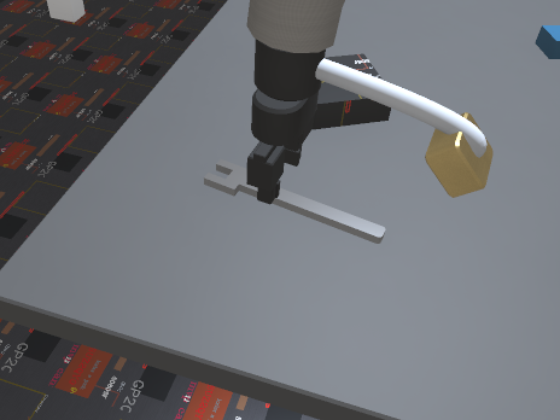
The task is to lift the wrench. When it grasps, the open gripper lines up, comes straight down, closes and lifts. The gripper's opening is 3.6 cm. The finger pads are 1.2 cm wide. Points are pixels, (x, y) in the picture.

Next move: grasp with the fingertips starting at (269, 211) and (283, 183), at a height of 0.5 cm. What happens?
It's held firmly, and lifts cleanly.
